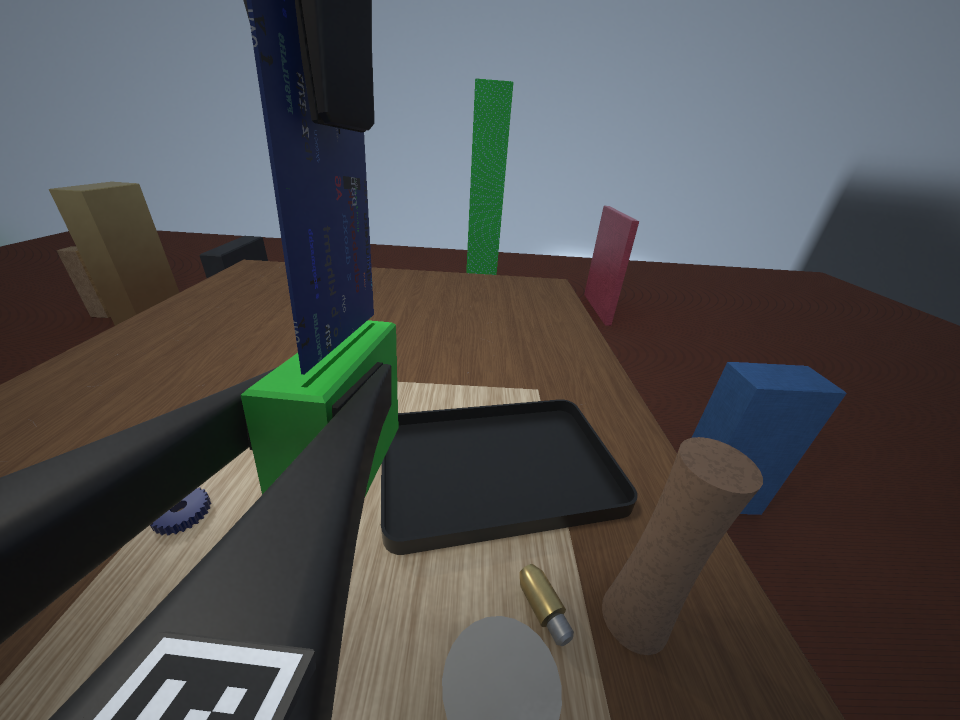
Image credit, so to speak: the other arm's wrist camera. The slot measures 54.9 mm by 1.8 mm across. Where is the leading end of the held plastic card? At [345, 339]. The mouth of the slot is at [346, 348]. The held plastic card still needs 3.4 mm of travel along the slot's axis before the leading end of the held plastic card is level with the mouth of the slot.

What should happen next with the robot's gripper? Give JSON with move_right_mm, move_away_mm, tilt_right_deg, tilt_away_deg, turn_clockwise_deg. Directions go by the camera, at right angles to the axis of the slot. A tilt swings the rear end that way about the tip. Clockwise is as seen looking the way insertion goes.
{"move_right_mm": 0.0, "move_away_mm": 0.1, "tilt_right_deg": 0, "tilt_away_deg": 0, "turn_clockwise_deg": 0}

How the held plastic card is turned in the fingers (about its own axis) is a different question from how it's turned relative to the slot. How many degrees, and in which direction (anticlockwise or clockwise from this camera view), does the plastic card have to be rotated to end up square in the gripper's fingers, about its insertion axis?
24°, clockwise

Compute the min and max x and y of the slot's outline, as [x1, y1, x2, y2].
[301, 323, 375, 386]

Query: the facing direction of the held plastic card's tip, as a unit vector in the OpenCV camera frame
[-0.06, 0.91, 0.40]

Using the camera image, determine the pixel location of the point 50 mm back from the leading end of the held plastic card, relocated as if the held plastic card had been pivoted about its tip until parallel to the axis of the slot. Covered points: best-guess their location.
[330, 166]

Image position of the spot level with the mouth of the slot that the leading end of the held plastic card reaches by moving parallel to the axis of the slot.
[345, 348]

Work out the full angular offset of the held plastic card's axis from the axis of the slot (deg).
0°
